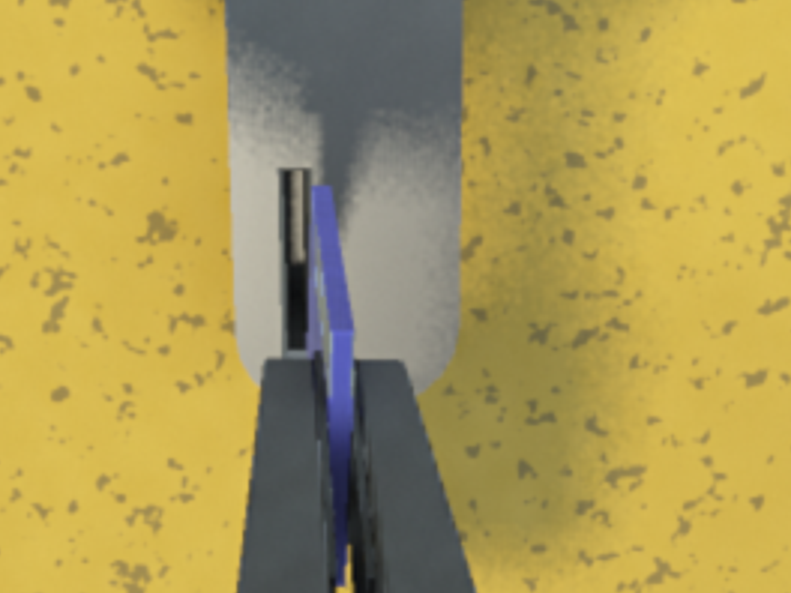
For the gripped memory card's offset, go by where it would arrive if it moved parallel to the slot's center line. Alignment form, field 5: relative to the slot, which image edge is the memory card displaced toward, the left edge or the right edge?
Right edge

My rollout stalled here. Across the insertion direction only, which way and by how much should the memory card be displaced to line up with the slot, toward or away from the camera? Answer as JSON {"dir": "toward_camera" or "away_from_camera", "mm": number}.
{"dir": "away_from_camera", "mm": 4.5}

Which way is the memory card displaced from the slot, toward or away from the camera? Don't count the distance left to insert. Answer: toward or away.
toward

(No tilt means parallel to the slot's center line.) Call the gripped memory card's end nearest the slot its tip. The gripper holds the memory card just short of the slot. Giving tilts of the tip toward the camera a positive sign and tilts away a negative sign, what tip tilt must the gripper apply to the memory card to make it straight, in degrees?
+5°

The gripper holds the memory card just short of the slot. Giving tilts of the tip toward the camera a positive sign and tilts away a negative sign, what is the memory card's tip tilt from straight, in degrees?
-5°

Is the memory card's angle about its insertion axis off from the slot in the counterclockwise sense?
No.

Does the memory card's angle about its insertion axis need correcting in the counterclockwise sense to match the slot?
Yes.

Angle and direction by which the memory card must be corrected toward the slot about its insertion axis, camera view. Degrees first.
3° counterclockwise
